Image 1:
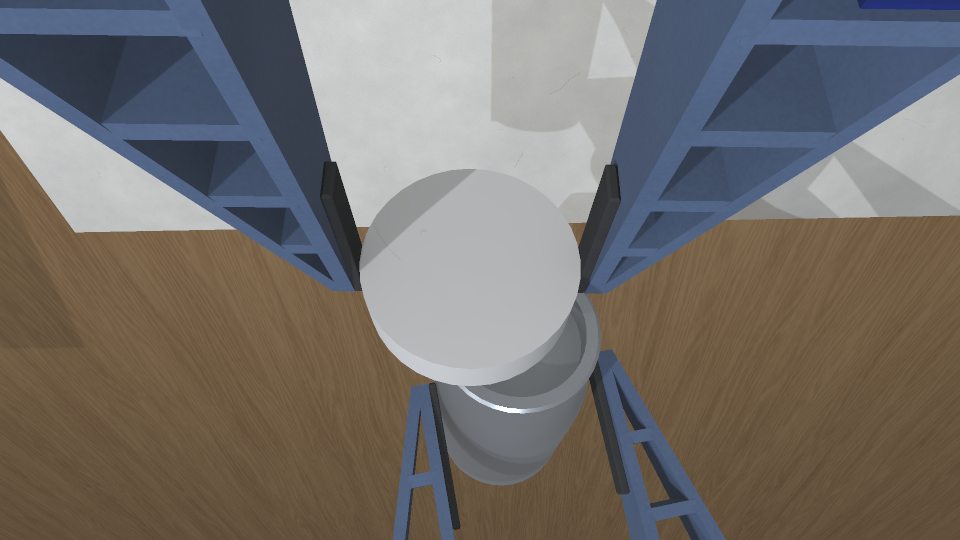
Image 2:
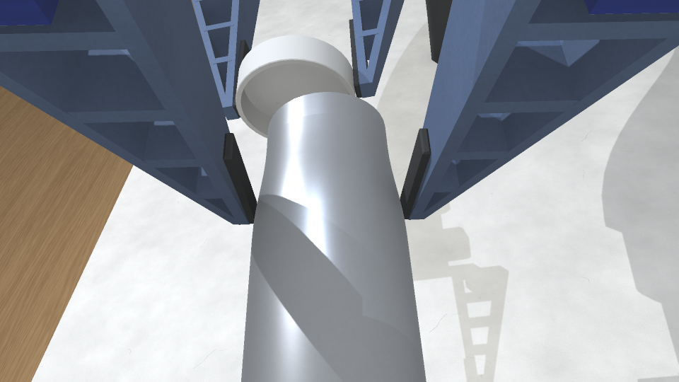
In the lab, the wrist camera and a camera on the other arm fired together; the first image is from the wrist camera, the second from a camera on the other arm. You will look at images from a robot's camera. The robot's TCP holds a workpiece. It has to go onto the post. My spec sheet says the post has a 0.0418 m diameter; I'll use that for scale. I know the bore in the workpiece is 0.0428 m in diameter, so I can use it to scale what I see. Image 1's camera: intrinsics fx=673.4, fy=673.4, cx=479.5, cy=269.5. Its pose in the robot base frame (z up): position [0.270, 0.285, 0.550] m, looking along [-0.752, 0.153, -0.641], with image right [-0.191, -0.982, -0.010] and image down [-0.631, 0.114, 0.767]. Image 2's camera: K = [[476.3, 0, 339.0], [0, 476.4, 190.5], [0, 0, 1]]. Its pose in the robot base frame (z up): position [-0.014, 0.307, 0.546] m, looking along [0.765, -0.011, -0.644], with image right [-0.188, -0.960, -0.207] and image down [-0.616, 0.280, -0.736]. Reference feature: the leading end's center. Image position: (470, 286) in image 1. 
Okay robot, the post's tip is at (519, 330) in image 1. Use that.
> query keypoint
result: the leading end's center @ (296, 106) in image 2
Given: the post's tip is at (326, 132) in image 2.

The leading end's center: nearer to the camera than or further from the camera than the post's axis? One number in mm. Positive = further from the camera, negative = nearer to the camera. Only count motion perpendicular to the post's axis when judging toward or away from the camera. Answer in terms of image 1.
2

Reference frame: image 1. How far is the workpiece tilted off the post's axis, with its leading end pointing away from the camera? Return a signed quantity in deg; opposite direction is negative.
0

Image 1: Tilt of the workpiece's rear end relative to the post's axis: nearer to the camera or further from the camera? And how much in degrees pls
0°
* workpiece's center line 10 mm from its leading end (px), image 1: (470, 268)
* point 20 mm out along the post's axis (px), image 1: (525, 300)
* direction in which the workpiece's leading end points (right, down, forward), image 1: [-0.02, 0.42, 0.91]
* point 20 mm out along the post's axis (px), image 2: (325, 93)
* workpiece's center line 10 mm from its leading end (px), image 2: (296, 88)
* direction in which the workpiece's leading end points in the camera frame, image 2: [0.04, 0.83, -0.56]
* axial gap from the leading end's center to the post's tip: 19 mm
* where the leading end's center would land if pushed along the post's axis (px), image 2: (295, 144)
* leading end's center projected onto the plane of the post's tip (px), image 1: (469, 316)

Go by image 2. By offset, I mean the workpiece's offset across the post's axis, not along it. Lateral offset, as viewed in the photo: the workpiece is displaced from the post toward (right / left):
Left

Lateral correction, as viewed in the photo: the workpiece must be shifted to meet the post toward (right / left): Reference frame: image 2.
Right
